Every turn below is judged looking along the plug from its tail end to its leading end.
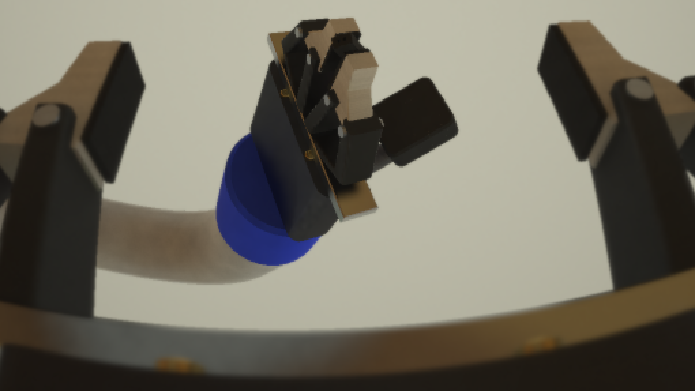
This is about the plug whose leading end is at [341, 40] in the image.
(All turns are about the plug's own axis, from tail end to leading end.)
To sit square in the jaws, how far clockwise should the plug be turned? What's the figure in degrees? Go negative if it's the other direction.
14

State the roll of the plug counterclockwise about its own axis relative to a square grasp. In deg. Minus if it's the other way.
14
